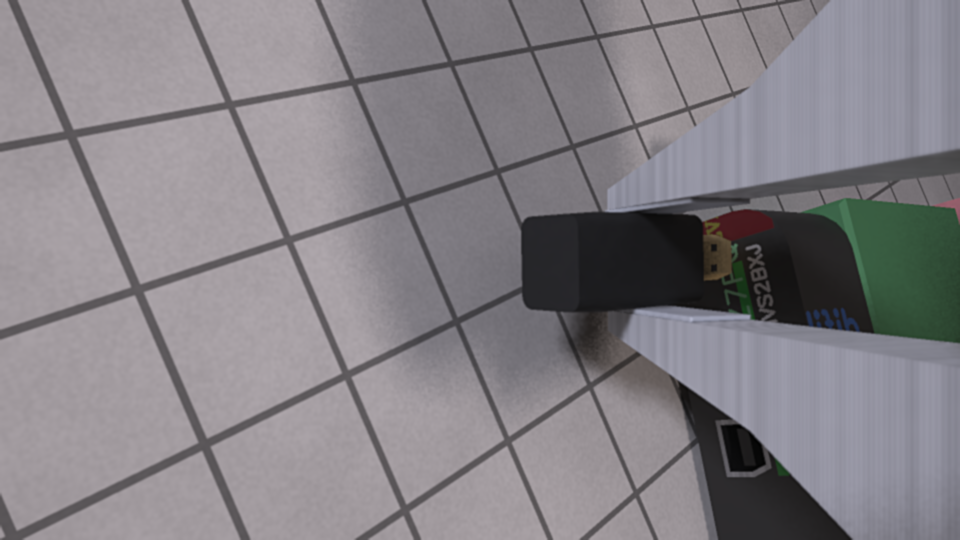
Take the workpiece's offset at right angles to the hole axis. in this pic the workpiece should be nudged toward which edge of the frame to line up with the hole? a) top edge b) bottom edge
b

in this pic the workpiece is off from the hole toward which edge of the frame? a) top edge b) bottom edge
a

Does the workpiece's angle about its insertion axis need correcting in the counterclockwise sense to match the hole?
Yes.

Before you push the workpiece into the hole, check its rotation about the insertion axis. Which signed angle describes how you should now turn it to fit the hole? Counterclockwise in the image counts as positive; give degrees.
+14°

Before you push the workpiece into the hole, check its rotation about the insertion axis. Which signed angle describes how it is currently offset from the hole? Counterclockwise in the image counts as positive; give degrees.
-14°

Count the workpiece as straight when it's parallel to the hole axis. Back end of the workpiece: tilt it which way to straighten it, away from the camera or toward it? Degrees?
Away from the camera, 3°

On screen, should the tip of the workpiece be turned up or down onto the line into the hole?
down

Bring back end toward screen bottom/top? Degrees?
Toward screen top, 2°

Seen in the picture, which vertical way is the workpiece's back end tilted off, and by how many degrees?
Down, 2°
